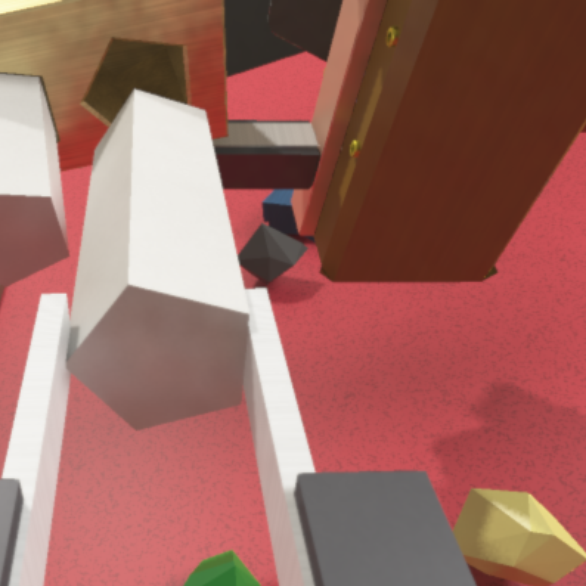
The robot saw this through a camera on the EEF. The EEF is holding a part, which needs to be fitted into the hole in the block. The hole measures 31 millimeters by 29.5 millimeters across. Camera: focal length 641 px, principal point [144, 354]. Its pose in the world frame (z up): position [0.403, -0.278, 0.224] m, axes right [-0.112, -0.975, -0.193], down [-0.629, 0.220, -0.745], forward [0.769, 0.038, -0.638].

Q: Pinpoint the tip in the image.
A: [155, 147]

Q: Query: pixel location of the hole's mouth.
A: [140, 91]

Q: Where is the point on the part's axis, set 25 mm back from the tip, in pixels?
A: [156, 189]

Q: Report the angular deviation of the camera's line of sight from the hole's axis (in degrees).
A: 31

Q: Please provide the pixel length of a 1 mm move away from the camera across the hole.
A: 3.3

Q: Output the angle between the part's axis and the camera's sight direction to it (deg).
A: 22

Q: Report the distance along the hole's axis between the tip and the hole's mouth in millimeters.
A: 22 mm

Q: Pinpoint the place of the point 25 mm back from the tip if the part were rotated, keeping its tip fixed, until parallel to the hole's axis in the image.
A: [171, 208]

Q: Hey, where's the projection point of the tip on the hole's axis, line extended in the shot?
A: [153, 136]

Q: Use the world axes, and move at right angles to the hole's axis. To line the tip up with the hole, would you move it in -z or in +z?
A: +z

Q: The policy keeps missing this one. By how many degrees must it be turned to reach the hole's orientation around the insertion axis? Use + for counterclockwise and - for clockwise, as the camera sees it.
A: 7°

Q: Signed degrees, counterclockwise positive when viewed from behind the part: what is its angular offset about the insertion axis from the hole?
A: -7

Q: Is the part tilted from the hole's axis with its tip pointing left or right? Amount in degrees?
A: 5° right

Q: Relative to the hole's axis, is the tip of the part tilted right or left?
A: Right

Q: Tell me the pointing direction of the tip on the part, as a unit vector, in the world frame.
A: [0.99, -0.11, -0.02]

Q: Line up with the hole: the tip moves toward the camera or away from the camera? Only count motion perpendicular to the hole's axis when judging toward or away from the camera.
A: Toward

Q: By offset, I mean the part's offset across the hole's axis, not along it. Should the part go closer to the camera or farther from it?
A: Closer

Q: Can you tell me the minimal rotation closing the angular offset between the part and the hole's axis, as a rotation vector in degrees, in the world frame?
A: [-1, -14, 6]

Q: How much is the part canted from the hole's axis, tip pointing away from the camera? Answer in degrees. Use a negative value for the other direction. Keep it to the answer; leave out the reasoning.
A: 14

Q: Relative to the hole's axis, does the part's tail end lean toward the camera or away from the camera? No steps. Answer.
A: Toward
